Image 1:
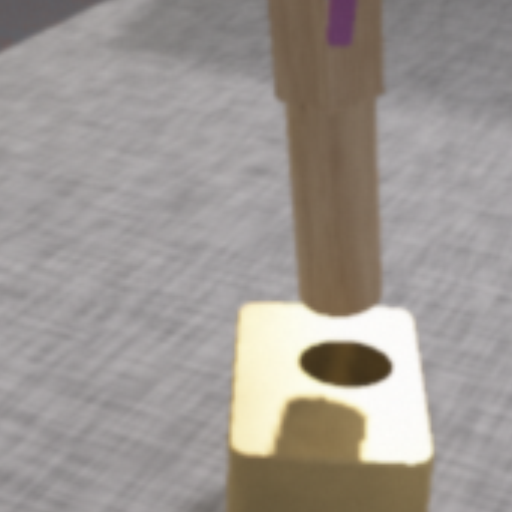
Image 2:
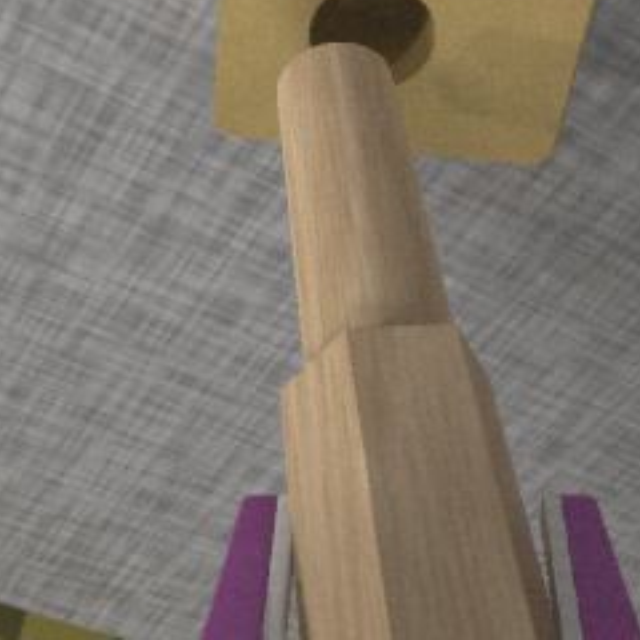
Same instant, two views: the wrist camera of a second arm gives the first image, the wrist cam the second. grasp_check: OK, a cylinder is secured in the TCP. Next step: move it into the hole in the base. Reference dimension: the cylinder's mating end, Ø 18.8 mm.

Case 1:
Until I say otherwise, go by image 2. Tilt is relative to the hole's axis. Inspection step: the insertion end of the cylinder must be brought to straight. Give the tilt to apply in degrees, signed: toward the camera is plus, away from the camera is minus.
-7°
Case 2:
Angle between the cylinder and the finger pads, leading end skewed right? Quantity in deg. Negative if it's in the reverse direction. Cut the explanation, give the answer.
-9
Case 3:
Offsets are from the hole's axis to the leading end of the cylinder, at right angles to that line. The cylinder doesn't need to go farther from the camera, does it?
No, it doesn't.
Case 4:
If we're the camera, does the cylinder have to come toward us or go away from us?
toward us
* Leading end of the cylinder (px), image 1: x=340, y=293
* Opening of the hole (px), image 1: x=345, y=363
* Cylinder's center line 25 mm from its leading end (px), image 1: x=335, y=200
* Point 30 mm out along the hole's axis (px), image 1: x=353, y=243
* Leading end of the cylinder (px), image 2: x=335, y=88
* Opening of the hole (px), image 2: x=372, y=36
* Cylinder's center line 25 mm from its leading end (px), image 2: x=355, y=202
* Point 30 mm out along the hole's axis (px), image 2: x=374, y=141
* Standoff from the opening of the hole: 14 mm
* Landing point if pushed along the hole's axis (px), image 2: x=337, y=41
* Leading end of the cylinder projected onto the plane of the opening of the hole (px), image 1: x=337, y=349
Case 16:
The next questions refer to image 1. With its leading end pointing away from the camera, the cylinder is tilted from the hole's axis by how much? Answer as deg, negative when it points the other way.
9
